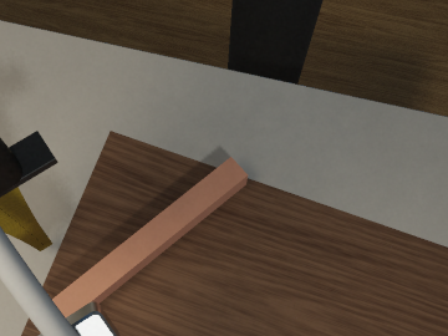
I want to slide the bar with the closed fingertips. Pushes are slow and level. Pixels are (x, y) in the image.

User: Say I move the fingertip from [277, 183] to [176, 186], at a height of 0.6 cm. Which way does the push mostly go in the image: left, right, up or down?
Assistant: left

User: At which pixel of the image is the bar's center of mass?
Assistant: [152, 240]

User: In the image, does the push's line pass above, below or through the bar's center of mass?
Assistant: Above it

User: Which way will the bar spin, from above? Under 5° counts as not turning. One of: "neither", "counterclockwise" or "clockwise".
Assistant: counterclockwise
